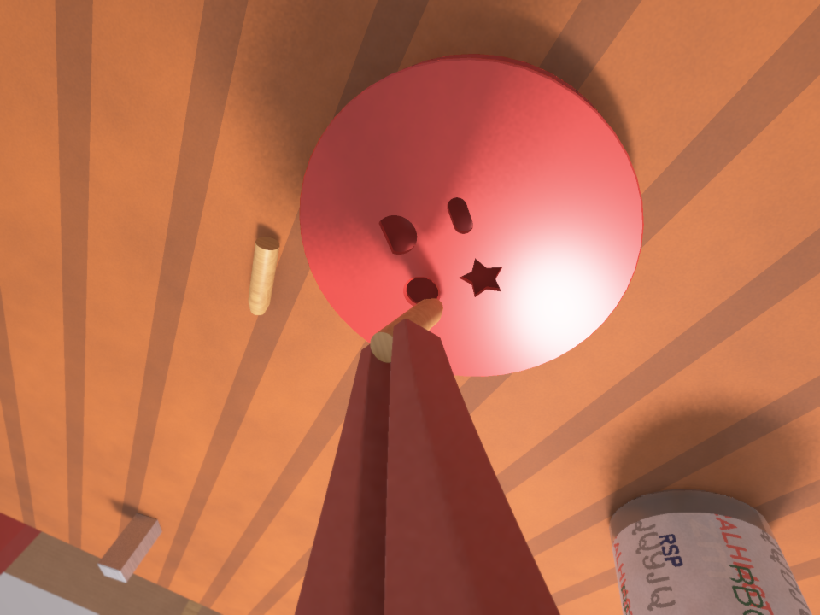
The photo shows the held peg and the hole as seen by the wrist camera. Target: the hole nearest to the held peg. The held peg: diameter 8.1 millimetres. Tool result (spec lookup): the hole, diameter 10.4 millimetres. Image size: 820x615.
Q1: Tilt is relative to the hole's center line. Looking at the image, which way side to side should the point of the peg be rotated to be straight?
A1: Left
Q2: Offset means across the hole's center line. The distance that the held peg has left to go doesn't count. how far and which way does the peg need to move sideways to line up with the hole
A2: 5.3 mm left
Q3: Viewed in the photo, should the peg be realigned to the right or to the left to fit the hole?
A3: Left
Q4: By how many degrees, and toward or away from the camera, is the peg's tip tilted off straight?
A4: 9 degrees, away from the camera.
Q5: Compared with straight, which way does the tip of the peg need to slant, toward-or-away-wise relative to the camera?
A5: Toward the camera
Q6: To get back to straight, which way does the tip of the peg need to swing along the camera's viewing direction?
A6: Toward the camera
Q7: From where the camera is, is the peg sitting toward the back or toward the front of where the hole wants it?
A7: back
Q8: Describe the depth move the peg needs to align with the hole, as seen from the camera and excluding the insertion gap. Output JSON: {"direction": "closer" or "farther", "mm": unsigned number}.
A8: {"direction": "closer", "mm": 0.8}
